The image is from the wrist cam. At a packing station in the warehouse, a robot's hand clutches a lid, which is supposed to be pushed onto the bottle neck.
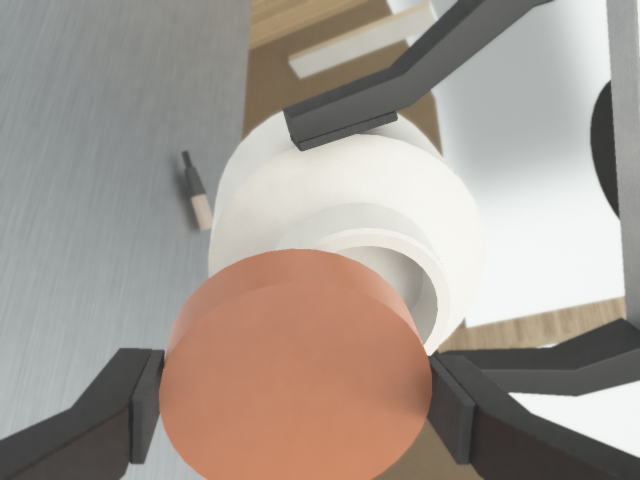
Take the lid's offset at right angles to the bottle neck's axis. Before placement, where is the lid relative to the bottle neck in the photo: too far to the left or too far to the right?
It's too far to the left.
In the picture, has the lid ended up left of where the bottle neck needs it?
Yes
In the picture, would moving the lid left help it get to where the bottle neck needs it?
No
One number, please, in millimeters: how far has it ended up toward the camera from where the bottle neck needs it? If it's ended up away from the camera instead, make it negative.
+7.2 mm
